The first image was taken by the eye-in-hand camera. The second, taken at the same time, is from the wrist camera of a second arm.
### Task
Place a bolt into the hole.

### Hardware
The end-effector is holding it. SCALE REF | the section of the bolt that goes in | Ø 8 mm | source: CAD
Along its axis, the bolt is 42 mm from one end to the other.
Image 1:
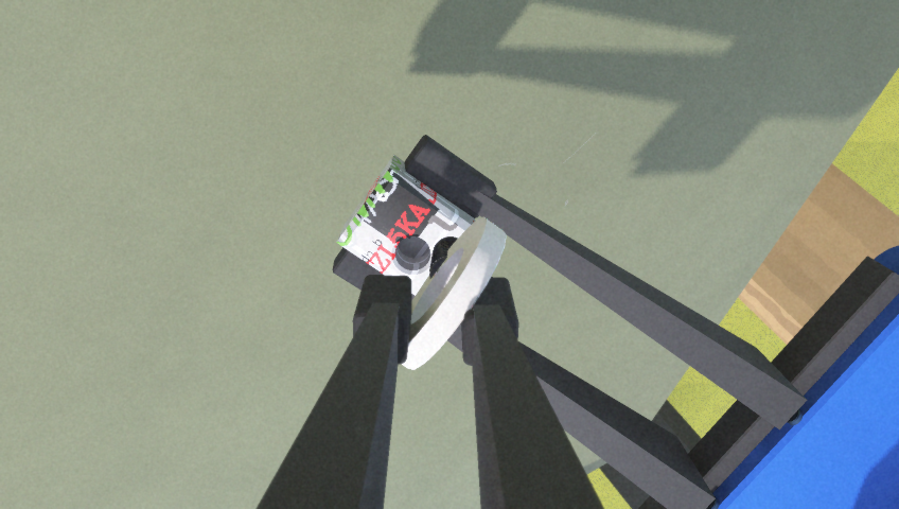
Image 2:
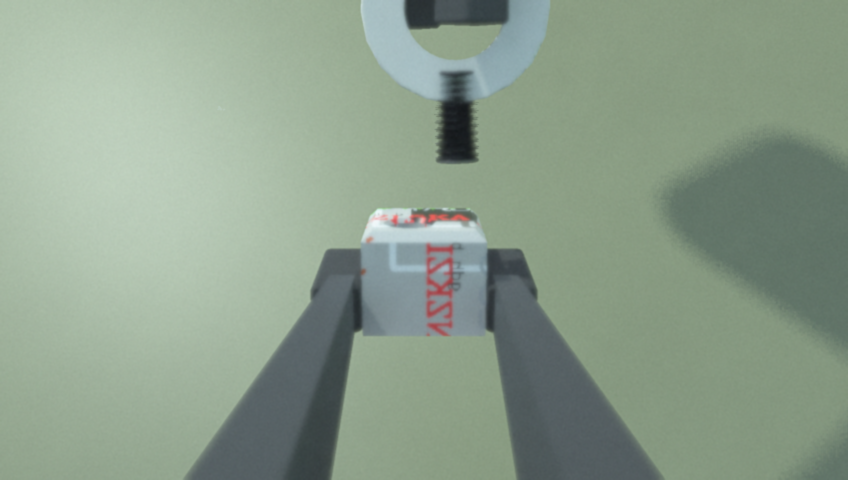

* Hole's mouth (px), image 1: [412, 254]
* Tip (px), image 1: [450, 252]
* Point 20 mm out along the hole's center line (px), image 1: [409, 281]
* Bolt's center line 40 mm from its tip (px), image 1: [444, 318]
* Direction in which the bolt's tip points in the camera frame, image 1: [0.03, -0.29, 0.96]
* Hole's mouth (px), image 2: [410, 222]
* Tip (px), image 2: [457, 161]
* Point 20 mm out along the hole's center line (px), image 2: [410, 115]
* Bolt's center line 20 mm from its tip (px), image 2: [455, 46]
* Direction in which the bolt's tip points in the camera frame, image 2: [0.02, 0.98, 0.19]
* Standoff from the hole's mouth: 12.1 mm
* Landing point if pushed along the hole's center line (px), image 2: [456, 228]
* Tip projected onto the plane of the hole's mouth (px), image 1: [449, 238]

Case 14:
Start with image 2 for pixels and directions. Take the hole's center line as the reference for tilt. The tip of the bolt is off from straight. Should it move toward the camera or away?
away

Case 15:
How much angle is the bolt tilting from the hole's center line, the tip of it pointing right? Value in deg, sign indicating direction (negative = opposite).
1

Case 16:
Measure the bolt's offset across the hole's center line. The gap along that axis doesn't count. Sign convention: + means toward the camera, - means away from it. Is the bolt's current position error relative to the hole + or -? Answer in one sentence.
The error is +.

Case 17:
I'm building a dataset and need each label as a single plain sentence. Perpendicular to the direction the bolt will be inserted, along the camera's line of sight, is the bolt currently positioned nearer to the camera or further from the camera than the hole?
It is positioned nearer to the camera.

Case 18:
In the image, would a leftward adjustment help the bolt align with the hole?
Yes
